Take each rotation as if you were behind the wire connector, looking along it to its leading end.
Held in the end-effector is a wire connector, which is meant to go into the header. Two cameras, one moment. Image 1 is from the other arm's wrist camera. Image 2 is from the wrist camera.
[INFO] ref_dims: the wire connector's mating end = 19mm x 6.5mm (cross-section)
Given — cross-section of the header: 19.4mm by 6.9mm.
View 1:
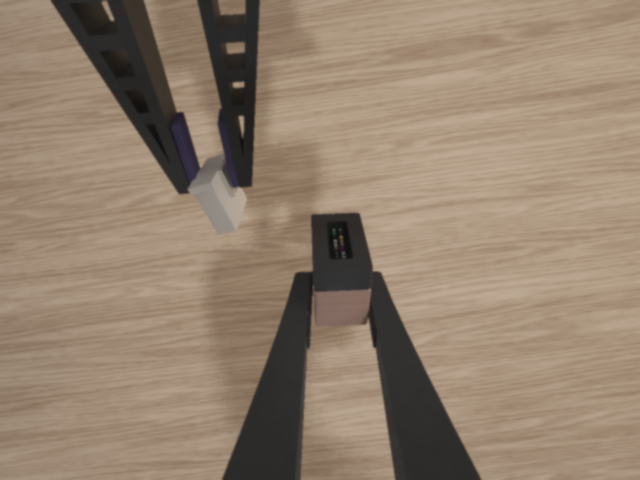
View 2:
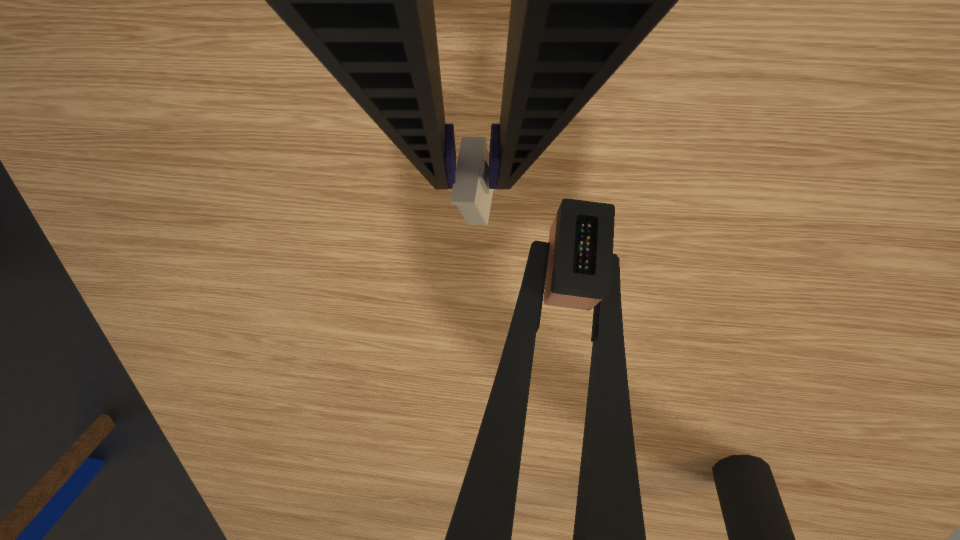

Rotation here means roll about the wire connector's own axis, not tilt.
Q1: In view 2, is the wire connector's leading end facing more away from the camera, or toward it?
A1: Away
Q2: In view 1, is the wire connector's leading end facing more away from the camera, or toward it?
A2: Away
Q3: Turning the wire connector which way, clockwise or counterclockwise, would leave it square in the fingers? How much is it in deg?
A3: 9° counterclockwise
